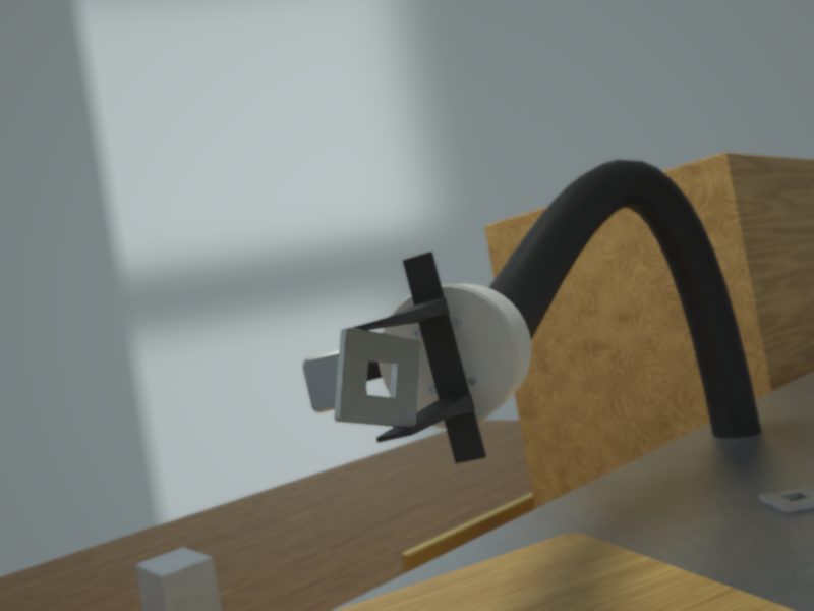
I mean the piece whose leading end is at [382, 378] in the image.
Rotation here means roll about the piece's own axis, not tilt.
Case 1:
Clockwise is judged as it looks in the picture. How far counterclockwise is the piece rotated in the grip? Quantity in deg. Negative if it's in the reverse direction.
-19.5
